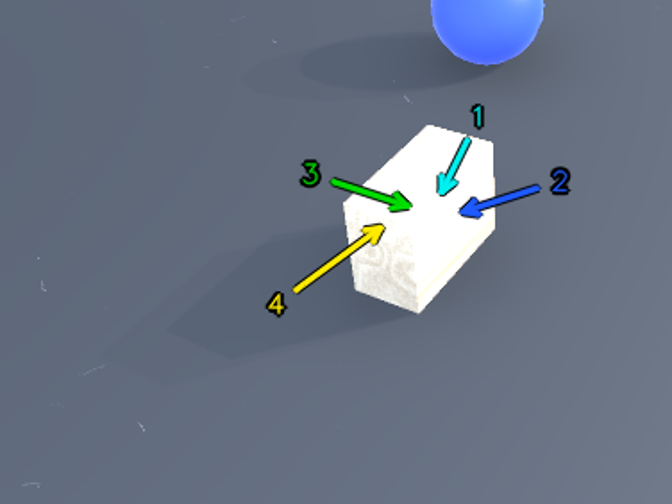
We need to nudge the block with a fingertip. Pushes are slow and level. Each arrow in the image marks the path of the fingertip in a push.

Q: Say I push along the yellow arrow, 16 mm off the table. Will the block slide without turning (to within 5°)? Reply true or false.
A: false
